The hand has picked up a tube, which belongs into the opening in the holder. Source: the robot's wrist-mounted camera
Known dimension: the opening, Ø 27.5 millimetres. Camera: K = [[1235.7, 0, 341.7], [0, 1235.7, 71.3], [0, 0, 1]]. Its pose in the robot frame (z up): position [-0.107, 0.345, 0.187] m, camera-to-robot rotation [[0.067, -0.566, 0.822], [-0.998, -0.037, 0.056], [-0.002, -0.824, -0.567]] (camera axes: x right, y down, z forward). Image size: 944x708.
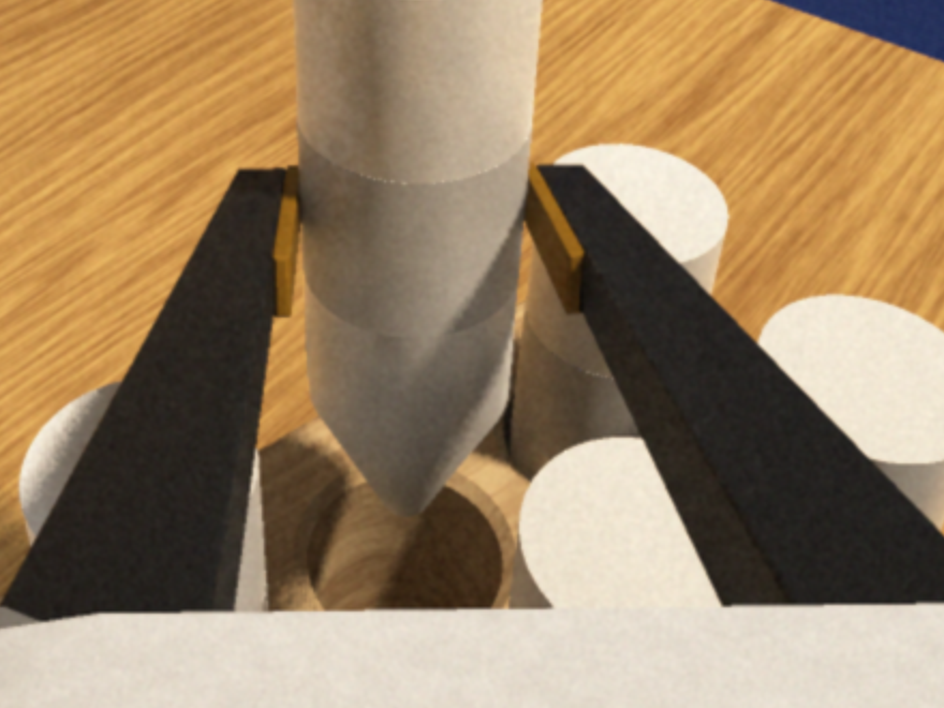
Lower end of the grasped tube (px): (405, 497)
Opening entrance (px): (404, 550)
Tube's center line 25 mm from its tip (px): (408, 362)
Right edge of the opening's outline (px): (503, 557)
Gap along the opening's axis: 13.5 mm
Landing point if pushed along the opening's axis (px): (402, 558)

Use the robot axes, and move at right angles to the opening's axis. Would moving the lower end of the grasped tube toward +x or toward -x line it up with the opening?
+x

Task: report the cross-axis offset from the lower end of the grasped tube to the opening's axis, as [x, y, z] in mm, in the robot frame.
[1.3, -0.3, 0.0]

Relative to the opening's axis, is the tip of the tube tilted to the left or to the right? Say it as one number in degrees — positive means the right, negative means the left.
1

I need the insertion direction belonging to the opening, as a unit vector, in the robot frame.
[0.00, 0.00, -1.00]

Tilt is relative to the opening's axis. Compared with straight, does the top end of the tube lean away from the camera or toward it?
away

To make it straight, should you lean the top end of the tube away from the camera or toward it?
toward

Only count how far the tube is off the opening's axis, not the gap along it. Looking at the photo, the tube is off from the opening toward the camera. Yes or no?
Yes

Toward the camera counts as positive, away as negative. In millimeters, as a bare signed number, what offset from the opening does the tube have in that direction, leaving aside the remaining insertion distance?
1.3

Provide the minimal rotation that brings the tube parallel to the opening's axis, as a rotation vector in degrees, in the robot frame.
[1, -2, 0]
